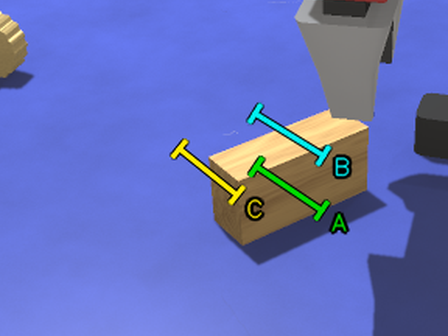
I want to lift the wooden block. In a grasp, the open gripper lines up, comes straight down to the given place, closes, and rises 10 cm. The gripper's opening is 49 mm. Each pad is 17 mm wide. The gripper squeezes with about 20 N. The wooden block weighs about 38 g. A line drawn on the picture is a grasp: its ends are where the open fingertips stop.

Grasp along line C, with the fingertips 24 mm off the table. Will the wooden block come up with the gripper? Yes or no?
No
